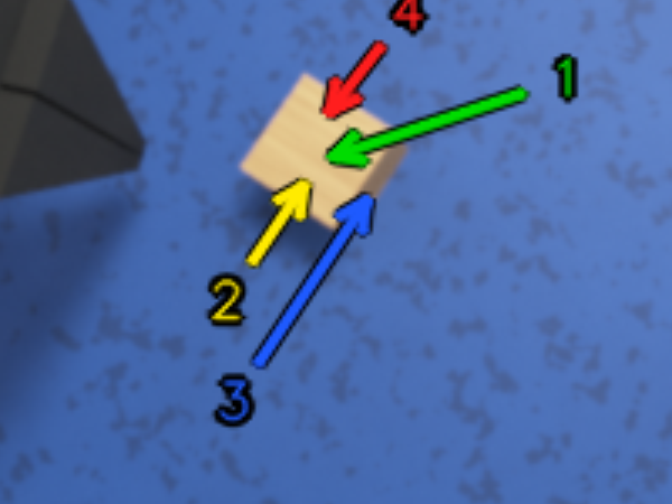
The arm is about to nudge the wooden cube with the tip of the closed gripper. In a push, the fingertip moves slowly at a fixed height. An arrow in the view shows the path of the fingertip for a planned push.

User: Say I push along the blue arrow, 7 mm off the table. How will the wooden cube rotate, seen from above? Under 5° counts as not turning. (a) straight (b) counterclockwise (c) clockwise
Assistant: b
